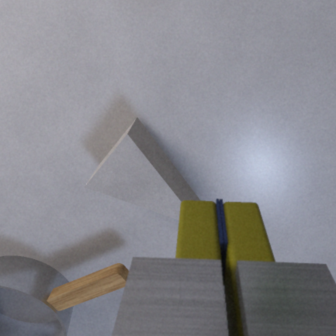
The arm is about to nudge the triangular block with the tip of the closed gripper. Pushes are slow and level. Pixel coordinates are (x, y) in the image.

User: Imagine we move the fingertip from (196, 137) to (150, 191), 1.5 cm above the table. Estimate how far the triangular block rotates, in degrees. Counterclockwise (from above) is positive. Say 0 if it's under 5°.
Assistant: -36
